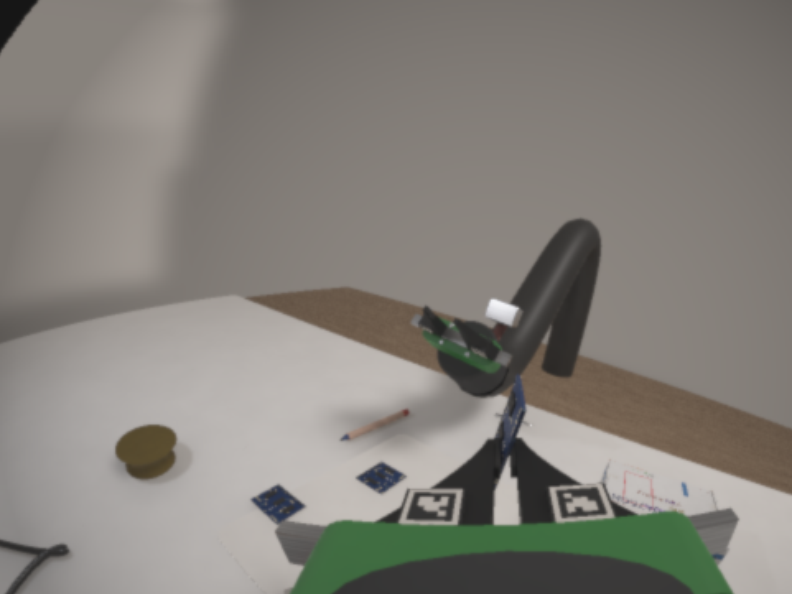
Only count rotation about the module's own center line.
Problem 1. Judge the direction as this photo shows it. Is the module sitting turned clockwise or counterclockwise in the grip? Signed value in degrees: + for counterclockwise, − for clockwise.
-20
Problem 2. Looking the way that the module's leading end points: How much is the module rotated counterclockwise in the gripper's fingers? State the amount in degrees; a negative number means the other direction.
-20
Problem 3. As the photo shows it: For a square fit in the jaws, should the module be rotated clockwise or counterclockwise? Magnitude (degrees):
20° counterclockwise
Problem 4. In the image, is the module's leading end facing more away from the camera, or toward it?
away
